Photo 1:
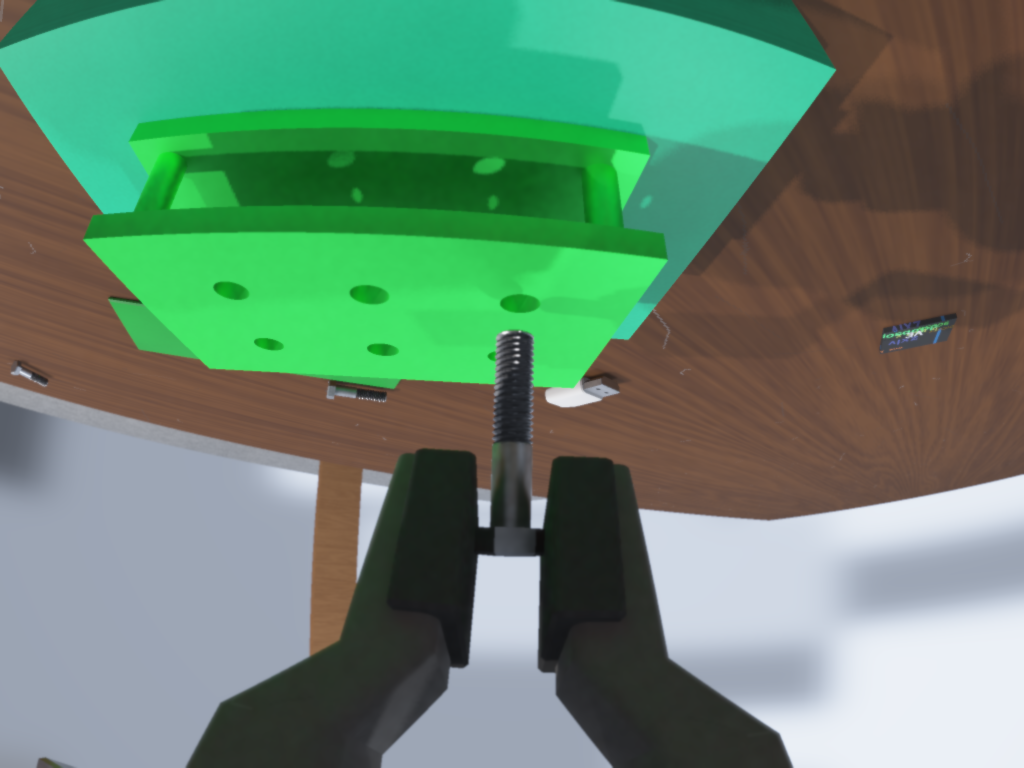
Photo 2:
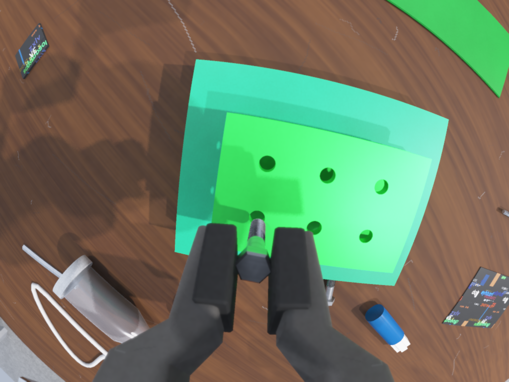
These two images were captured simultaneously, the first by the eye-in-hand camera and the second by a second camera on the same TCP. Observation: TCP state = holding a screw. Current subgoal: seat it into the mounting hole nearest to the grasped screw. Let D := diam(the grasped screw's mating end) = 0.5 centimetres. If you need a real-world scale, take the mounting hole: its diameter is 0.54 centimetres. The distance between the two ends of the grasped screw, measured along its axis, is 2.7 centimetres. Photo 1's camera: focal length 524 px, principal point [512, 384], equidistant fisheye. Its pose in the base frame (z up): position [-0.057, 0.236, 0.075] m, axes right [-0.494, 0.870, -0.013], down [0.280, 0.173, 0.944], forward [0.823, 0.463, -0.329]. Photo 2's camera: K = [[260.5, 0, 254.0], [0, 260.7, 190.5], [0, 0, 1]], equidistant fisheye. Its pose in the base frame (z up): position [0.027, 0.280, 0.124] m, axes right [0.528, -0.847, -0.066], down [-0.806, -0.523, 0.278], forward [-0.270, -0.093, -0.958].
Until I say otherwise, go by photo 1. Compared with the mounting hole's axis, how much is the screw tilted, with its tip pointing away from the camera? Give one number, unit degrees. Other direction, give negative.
-3
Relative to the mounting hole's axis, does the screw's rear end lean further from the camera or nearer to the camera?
Further
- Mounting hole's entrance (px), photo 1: [520, 303]
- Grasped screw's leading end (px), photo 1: [515, 336]
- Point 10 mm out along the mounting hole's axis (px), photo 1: [519, 375]
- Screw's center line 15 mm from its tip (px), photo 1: [512, 453]
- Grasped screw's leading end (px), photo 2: [257, 225]
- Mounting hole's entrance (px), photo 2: [257, 218]
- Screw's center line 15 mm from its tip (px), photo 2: [255, 245]
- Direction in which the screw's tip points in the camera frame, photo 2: [0.05, -0.23, 0.97]
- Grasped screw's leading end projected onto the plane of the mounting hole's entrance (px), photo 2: [258, 219]
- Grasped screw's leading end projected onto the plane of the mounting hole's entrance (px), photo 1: [515, 301]
